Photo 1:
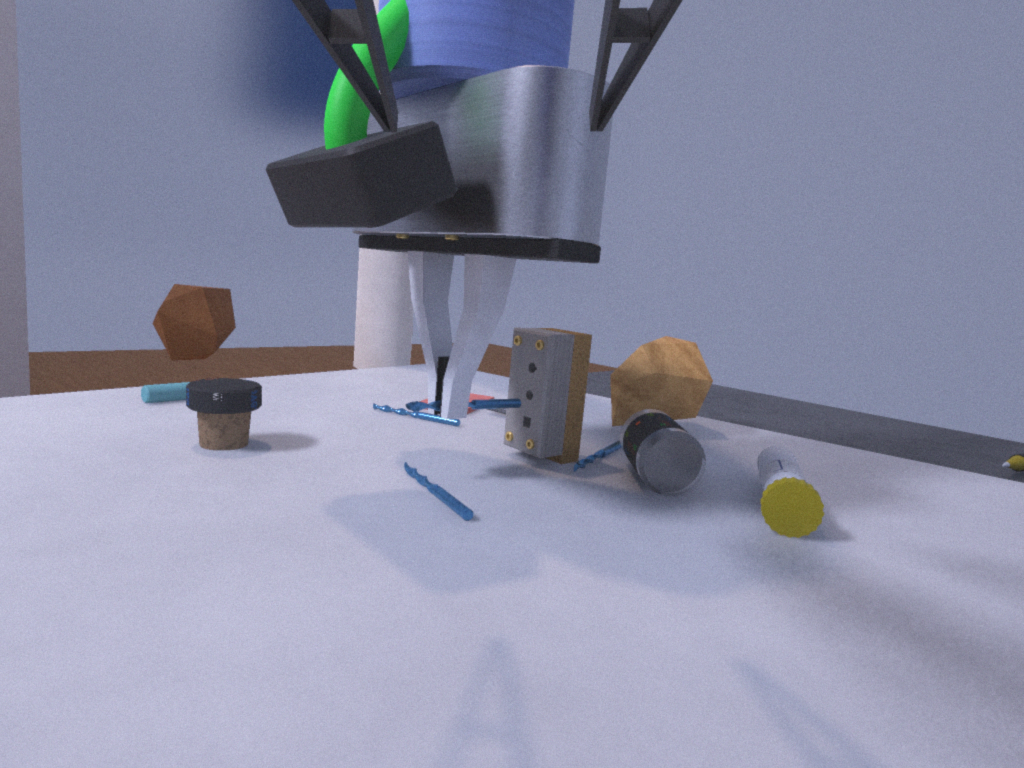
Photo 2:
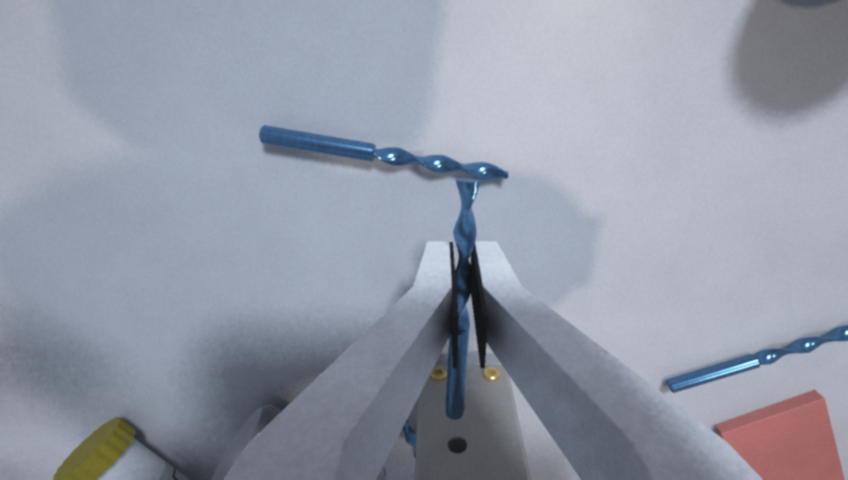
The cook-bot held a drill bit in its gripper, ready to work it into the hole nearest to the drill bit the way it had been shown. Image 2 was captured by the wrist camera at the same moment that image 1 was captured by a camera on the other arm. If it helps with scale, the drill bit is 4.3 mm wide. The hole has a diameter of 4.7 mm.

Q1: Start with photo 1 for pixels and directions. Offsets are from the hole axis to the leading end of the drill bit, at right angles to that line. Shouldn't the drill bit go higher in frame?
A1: Yes

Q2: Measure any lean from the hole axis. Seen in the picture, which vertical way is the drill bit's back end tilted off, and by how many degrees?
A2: Up, 2°
